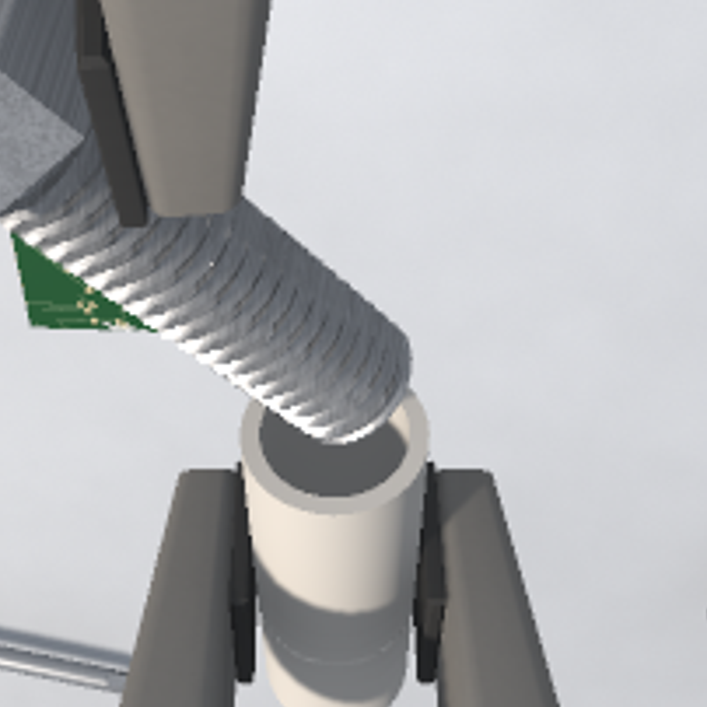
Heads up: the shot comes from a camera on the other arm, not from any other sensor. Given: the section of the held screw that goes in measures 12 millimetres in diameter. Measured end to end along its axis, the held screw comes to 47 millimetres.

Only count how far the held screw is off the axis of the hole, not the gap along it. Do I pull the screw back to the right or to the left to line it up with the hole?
left
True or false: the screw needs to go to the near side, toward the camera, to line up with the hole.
True
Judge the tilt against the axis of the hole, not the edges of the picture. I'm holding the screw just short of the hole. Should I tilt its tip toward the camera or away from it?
Toward the camera.
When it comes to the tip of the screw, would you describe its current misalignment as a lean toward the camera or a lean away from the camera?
Away
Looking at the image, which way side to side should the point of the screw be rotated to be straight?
Left
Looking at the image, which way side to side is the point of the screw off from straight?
Right
